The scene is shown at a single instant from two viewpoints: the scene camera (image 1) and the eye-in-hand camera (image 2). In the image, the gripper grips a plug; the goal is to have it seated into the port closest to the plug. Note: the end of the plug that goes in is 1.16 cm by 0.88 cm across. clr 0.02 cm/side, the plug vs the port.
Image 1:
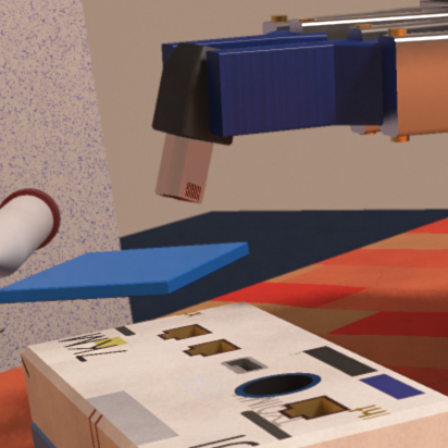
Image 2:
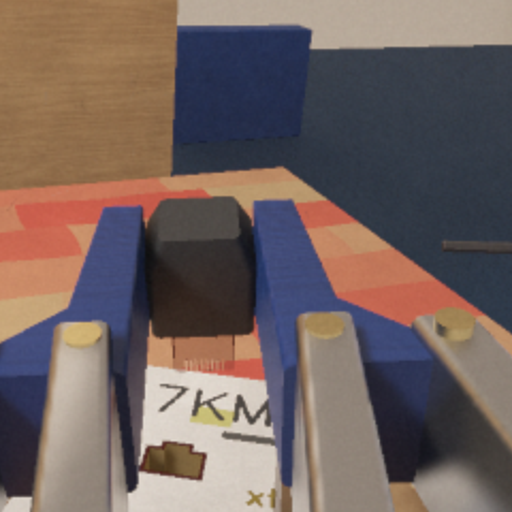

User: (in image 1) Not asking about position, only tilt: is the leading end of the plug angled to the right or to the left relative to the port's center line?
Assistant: Left
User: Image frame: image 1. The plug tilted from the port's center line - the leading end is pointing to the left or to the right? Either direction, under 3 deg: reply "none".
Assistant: Left
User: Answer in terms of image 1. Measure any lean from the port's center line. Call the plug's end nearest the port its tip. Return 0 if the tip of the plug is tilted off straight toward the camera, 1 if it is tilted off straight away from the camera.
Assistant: 0
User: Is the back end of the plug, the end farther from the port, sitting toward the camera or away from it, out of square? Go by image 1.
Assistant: Away from it
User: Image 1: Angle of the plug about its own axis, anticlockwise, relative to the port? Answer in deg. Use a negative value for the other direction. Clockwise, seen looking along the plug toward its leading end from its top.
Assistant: 10
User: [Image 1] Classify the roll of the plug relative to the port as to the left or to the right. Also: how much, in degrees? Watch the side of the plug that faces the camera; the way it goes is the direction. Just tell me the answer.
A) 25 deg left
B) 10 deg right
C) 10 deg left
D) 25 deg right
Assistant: B
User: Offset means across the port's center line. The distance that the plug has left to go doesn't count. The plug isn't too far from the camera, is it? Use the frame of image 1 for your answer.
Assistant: Yes, it is.
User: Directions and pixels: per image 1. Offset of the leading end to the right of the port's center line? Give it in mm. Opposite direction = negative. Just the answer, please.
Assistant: 3
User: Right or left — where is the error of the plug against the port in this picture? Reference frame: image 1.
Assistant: Right
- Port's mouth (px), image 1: (187, 332)
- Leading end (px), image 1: (179, 198)
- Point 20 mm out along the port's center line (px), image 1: (174, 251)
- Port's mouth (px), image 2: (173, 462)
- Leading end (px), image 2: (204, 357)
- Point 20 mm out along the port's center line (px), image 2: (177, 388)
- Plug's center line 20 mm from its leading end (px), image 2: (201, 289)
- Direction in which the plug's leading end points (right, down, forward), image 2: [0.04, 0.70, 0.71]
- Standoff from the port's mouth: 32 mm
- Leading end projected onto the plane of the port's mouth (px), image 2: (195, 480)
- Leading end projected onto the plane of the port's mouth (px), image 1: (198, 324)
